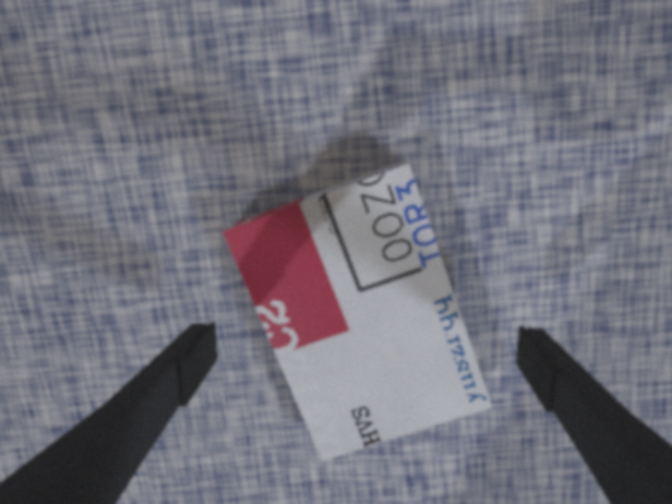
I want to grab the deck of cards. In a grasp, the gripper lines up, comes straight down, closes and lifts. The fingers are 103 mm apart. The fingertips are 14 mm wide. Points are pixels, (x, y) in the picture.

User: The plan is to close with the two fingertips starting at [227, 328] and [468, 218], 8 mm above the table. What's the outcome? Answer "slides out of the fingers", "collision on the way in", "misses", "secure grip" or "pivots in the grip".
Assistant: secure grip
